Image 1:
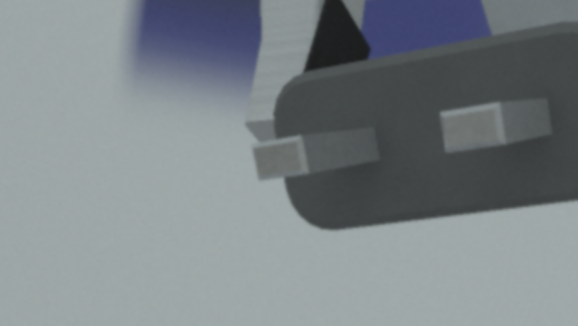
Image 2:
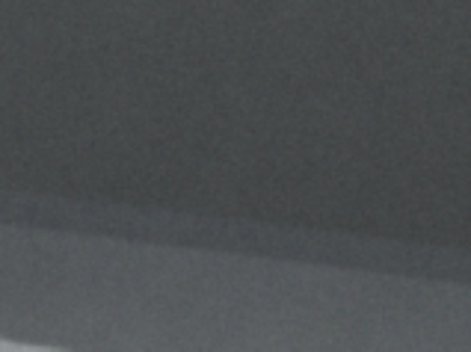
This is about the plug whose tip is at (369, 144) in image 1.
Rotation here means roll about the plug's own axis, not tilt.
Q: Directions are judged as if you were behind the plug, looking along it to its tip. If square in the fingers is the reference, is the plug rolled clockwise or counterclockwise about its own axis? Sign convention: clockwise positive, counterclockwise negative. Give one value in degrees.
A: 4

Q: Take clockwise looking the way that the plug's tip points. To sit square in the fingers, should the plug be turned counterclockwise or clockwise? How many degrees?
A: 4° counterclockwise

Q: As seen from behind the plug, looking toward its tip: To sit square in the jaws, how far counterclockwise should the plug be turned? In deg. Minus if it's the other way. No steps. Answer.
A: 4

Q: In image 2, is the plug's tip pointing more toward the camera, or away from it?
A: Away

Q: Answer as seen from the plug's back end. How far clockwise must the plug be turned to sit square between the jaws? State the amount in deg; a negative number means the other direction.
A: -4

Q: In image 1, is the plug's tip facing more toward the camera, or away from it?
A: Toward
